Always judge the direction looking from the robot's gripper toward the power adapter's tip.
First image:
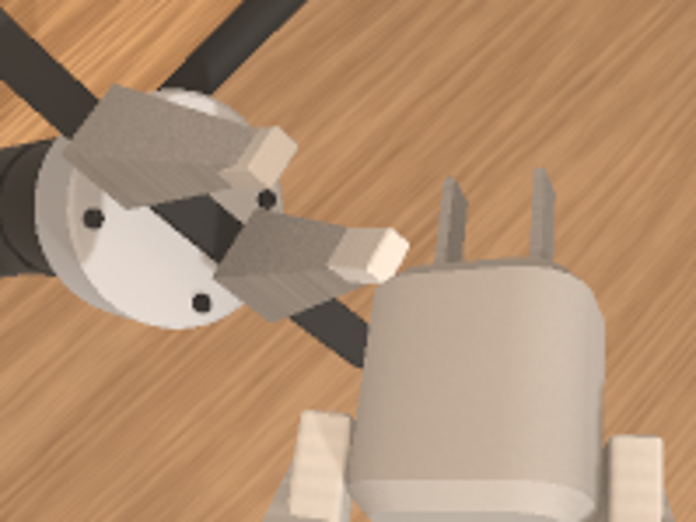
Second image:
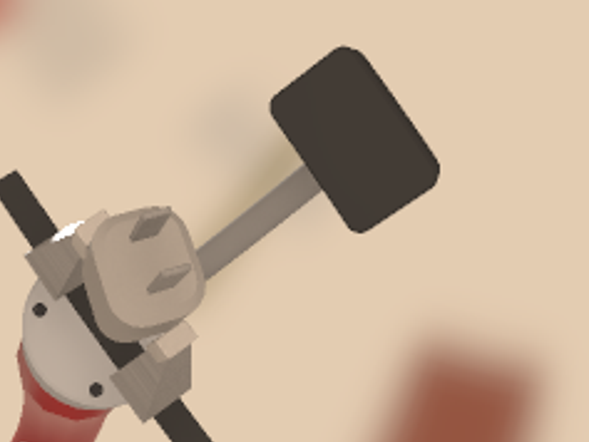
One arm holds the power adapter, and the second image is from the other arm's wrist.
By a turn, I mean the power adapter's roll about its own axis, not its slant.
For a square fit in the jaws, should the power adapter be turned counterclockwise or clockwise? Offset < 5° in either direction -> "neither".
clockwise
